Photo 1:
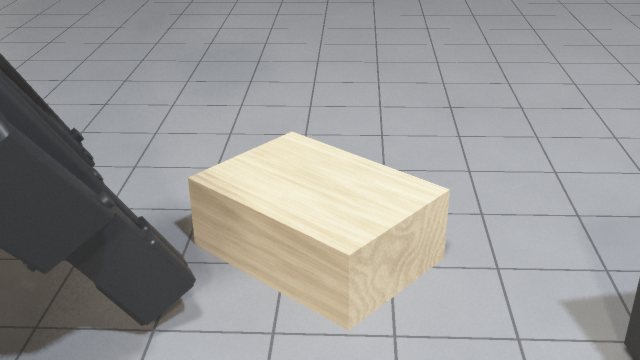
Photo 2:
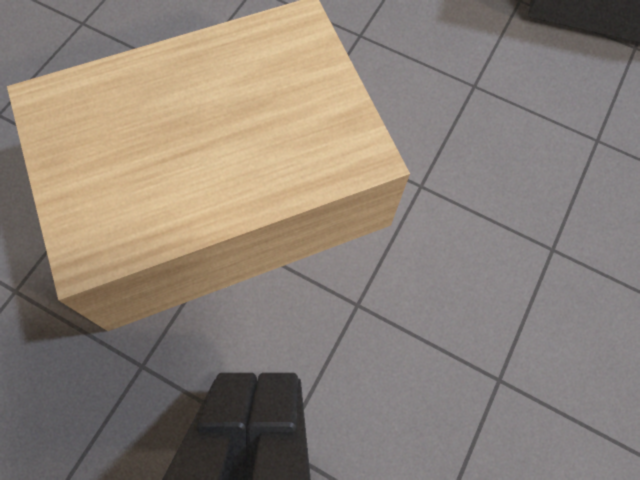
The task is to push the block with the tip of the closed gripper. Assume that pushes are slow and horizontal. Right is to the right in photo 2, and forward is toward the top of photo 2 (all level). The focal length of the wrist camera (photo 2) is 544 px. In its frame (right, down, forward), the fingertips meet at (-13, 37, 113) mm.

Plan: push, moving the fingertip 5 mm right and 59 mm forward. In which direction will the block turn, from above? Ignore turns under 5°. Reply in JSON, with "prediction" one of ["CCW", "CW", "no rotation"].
{"prediction": "CCW"}
